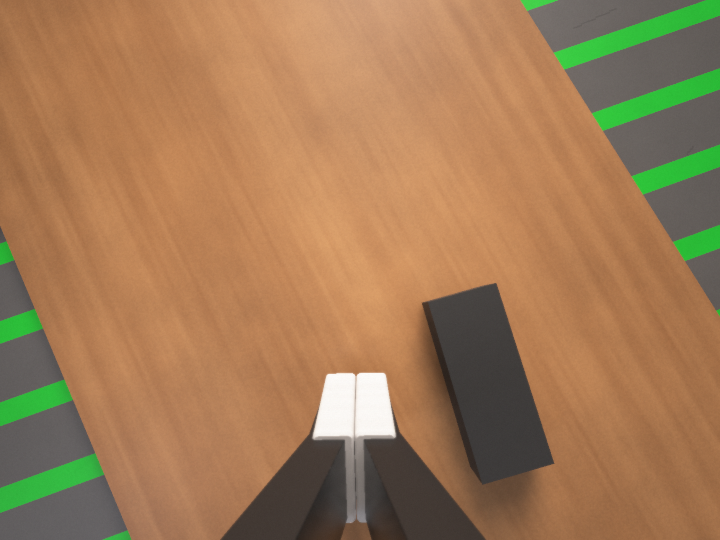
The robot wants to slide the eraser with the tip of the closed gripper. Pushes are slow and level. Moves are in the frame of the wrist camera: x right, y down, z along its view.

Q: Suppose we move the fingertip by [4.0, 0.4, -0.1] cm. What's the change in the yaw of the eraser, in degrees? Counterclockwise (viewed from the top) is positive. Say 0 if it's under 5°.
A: 21
